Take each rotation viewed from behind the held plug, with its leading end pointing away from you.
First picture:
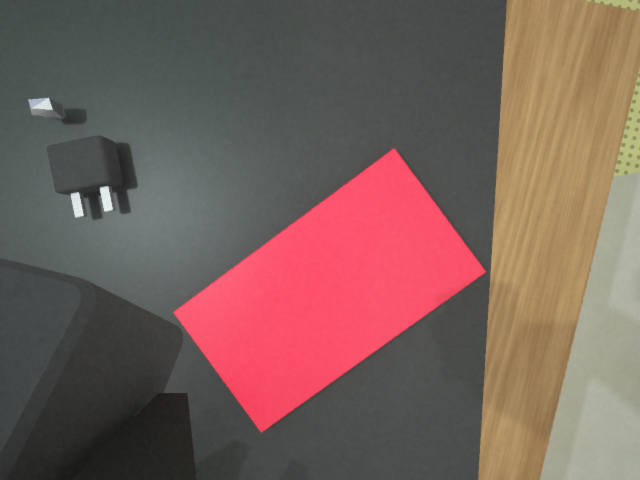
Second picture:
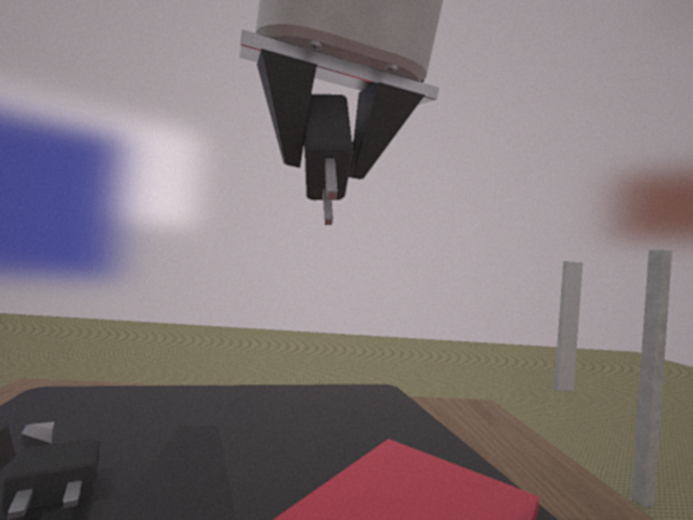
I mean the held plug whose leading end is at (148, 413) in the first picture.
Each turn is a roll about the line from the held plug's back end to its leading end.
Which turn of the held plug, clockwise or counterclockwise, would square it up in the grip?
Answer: counterclockwise
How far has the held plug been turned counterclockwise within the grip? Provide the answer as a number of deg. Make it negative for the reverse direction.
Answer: -14
